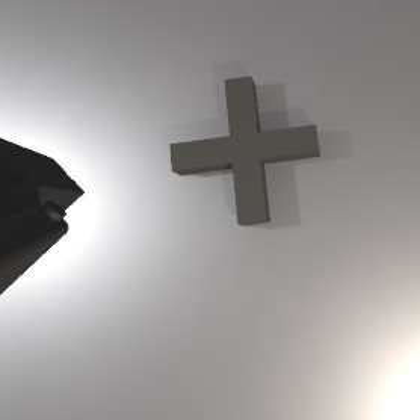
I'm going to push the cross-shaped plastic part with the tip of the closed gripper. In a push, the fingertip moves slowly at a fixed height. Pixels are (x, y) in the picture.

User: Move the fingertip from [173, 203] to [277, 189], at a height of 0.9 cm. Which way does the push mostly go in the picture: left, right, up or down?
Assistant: right

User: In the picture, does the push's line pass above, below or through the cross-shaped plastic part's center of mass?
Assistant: Below it

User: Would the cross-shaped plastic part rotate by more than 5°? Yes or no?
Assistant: Yes
